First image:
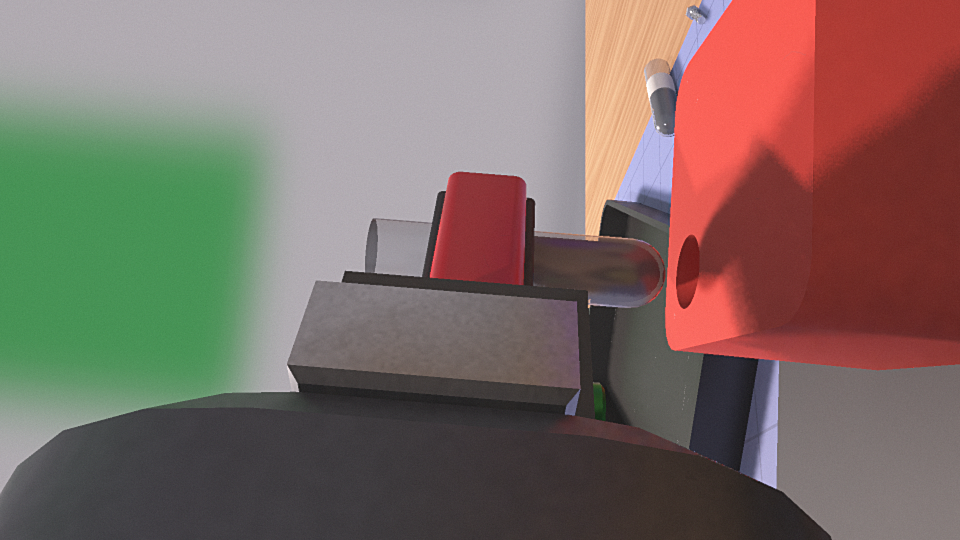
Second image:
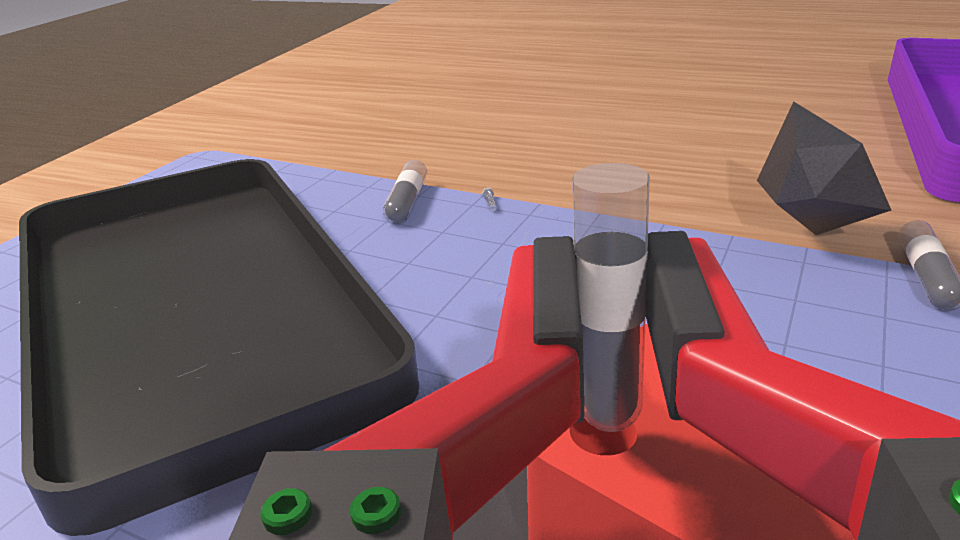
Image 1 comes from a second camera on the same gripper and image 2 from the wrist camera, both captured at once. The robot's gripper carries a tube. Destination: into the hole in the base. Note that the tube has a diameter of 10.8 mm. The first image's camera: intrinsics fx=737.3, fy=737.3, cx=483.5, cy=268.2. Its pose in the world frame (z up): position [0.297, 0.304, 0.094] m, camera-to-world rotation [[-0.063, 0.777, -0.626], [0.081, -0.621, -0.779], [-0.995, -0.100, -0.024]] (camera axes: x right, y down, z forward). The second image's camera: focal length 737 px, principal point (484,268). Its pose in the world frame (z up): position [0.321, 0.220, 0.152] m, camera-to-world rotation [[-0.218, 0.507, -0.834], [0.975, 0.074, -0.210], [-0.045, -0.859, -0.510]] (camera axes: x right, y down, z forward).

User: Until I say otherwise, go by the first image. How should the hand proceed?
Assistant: Tilt the tube's tail end 2° towards the camera, pivoting on its tip. Move the tube 1.0 mm up in the image and 2.5 mm away from the camera. Then push it straight in.
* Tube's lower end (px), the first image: (663,276)
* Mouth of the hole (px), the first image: (687,271)
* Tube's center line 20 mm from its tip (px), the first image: (534,265)
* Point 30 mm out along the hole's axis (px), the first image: (498,252)
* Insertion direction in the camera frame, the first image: [0.99, 0.10, 0.02]
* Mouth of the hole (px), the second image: (603,431)
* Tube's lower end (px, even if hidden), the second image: (610,423)
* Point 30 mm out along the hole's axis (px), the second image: (610,288)
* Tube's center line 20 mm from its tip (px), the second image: (610,326)
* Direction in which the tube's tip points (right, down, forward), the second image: [0.08, 0.87, 0.49]
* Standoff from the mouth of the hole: 4.3 mm
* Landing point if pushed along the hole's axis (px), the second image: (609,441)
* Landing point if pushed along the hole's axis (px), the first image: (691,278)
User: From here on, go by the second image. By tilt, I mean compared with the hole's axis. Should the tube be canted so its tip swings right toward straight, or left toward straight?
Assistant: Left
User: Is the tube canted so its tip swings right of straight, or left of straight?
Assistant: Right
